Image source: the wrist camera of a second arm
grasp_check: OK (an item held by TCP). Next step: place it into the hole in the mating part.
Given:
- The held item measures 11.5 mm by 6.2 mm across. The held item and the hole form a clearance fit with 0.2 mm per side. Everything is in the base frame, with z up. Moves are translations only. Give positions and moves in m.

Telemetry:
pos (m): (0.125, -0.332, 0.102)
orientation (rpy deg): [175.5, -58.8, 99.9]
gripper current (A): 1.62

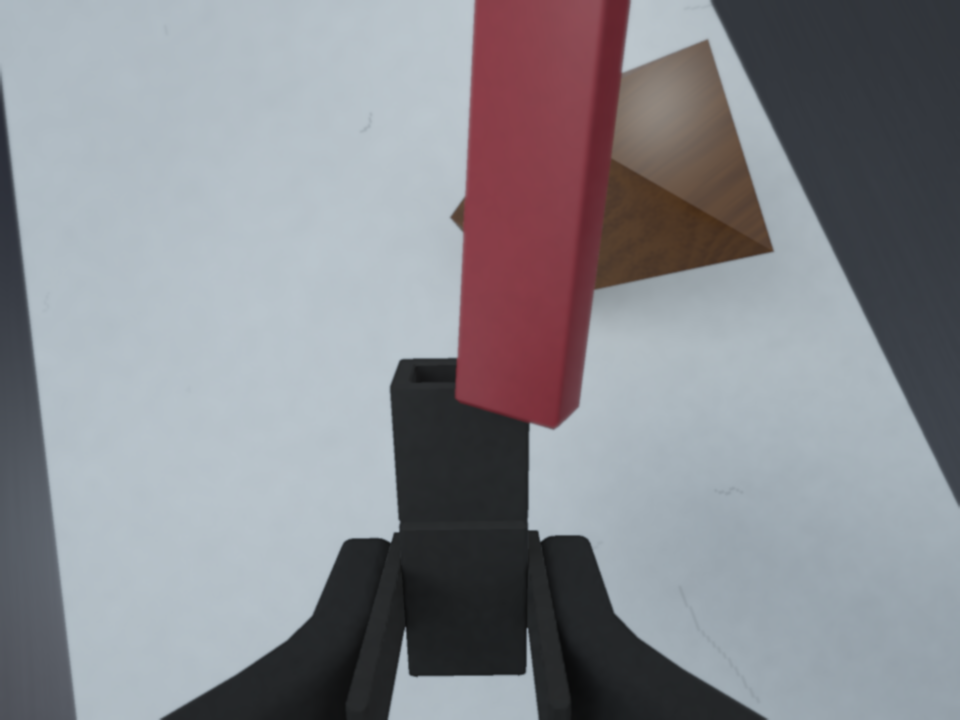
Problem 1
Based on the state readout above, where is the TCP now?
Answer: (0.125, -0.332, 0.102)

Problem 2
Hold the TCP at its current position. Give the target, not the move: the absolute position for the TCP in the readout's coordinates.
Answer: (0.125, -0.332, 0.102)
